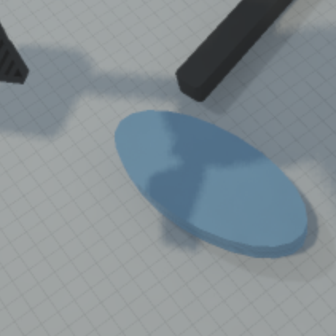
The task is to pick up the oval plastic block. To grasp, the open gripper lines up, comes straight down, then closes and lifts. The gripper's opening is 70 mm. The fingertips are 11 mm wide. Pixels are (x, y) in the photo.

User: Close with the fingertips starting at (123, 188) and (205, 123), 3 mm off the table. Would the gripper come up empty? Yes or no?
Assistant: No
